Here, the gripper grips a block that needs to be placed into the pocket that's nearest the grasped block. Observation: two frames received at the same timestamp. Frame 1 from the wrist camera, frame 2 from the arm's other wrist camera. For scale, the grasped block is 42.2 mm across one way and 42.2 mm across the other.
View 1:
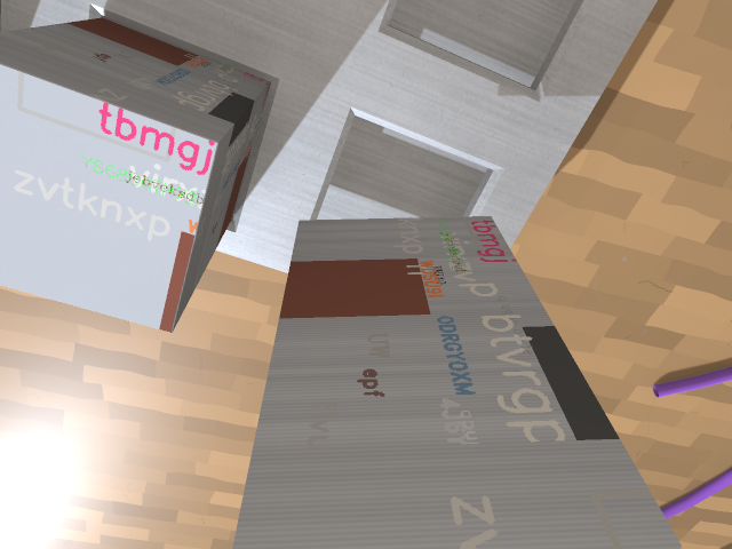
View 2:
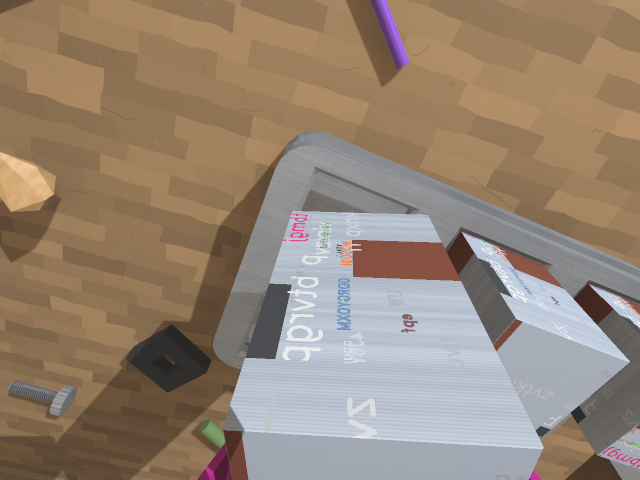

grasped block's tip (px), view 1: (393, 297)
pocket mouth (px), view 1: (397, 212)
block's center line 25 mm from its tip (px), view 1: (403, 367)
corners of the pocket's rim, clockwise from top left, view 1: (355, 117), (495, 172), (431, 291), (305, 249)
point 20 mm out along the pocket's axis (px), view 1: (402, 242)
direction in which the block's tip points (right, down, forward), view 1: [-0.04, -0.52, 0.85]
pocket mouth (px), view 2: (344, 235)
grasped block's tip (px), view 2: (356, 269)
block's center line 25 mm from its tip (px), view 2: (358, 317)
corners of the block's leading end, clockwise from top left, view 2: (292, 210), (427, 214), (411, 321), (295, 316)
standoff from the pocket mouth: 37.0 mm
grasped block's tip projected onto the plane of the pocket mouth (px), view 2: (352, 222)
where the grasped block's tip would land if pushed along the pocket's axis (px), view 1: (385, 232)

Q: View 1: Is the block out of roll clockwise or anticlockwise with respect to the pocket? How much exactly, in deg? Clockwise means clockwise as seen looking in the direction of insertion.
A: 22.0° anticlockwise

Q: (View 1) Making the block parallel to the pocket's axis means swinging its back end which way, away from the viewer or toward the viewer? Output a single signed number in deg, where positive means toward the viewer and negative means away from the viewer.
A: 0.9

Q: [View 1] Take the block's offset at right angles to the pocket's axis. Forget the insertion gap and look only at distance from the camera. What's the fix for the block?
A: Move it toward the camera.

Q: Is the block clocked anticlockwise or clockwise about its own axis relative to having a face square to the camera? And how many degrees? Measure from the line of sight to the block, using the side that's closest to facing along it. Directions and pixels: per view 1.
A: 7.4° clockwise

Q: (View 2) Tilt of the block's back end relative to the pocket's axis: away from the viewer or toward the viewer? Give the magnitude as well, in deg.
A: 0.9° toward
